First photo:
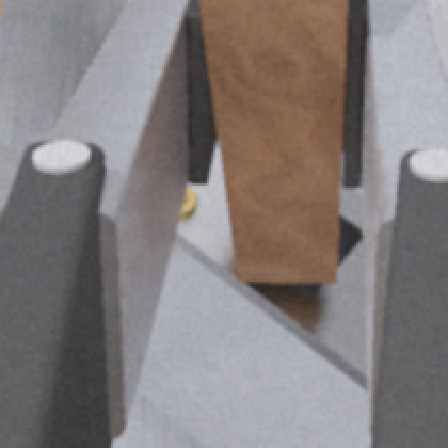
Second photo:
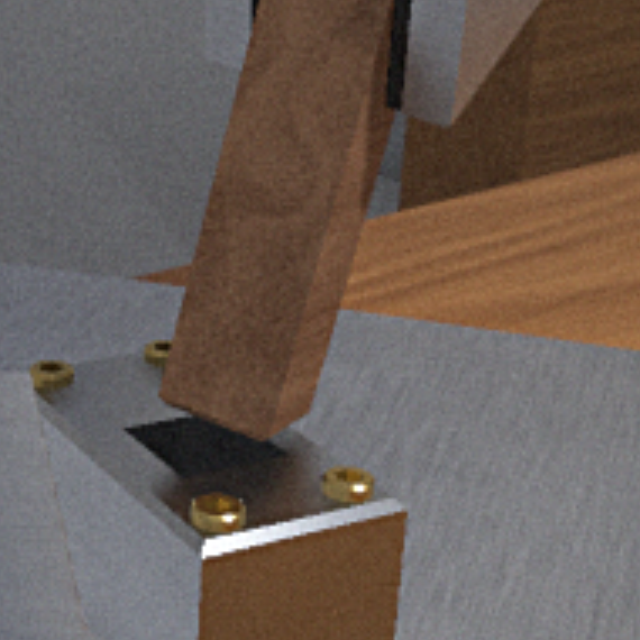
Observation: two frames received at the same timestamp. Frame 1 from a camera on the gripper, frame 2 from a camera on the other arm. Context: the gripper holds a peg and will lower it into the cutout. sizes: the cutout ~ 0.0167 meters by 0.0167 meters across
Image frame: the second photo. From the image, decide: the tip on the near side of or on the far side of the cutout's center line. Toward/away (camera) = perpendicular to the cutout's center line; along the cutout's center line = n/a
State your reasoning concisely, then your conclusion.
The second photo: tip at (232, 411), cutout at (204, 441)
The first photo: tip at (289, 238), cutout at (301, 236)
Let g be the gap along the axis, d the offset away from the second photo's camera, and s the offset to the right in the second photo
s ≈ 3.6 mm
In the second photo it looks 4.3 mm out along the axis: 0.9 g + 0.43 d = 4.3
In the first photo it looks -0.7 mm out along the axis: 0.56 g - 0.7 d - 0.45 s = -0.7
Solving: g = 3.9 mm, d = 1.8 mm
So: far side

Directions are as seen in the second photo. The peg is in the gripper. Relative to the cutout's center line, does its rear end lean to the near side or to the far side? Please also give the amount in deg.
far side, 6 degrees

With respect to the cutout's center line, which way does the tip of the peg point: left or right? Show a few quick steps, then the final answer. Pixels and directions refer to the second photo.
Tip at (232, 411)
50 mm back along its center line: (329, 56)
If it were straight, that would be at (252, 53)
The difference has a component of 78.3 px right
At about 7.94 px/mm, that's 78.3 / 7.94 = 9.9 mm
Its rear end leans asin(9.9 / 50) = 11° that way, so its tip points left
So: left

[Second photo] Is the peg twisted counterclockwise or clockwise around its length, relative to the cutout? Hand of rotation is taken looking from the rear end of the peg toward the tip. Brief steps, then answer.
Across its tip, its midline runs from (186, 394) to (280, 429)
Matched to the cutout, that would run from (206, 391) to (260, 432)
So it's rolled about 36° counterclockwise
So: counterclockwise
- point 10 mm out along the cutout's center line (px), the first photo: (310, 203)
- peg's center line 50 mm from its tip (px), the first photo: (282, 86)
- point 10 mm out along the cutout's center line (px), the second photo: (207, 375)
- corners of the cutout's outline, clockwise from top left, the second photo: (122, 428), (225, 408), (289, 455), (182, 478)
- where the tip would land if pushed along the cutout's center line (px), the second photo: (231, 437)
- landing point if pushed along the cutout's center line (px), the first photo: (286, 250)
